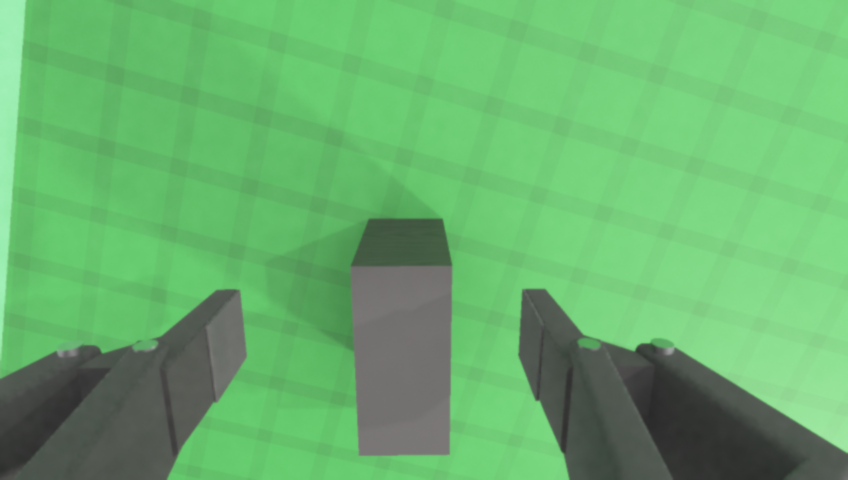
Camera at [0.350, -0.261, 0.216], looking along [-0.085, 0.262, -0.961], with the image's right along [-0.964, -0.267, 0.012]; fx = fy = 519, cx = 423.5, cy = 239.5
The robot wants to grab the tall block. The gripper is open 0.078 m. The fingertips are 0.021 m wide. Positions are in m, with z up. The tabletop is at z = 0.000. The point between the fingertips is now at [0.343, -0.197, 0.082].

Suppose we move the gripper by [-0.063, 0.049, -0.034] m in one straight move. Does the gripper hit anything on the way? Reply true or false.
true

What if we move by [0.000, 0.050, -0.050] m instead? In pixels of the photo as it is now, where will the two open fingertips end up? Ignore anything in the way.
[262, 380] and [456, 380]

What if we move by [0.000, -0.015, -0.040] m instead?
[288, 235] and [512, 234]

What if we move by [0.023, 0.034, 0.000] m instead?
[147, 407] and [411, 406]

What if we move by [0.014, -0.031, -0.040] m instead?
[257, 182] and [486, 182]
